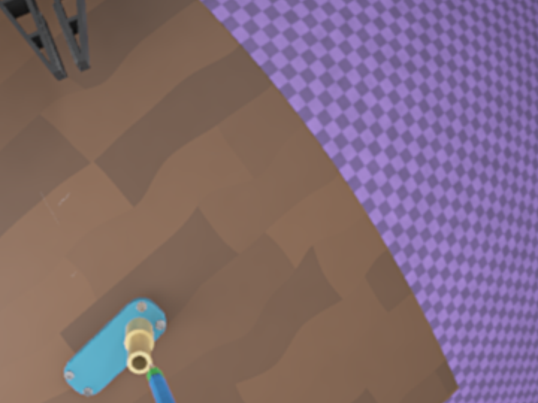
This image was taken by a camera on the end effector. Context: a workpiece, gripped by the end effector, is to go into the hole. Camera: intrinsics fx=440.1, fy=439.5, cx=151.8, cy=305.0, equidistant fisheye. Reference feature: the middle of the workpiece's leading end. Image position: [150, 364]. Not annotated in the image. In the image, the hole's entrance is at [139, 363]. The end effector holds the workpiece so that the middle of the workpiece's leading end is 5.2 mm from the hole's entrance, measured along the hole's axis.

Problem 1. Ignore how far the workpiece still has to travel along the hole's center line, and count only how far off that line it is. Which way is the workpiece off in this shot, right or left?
It's off to the right.

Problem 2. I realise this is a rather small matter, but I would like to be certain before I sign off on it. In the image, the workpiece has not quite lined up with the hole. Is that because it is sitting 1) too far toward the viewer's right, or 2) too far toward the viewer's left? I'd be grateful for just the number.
1

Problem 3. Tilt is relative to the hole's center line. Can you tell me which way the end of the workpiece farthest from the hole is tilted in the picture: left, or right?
Right

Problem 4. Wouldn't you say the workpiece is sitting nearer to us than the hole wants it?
Yes

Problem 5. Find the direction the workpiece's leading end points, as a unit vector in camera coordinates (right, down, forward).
[-0.16, -0.28, 0.95]

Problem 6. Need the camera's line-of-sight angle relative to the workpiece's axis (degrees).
25.8

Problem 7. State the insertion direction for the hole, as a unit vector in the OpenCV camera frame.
[-0.03, -0.28, 0.96]

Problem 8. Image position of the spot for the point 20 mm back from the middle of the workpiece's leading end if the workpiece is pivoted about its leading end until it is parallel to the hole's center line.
[151, 382]

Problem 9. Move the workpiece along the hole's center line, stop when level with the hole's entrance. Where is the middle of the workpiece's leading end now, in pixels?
[150, 360]

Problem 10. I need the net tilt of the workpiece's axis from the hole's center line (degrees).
7.8
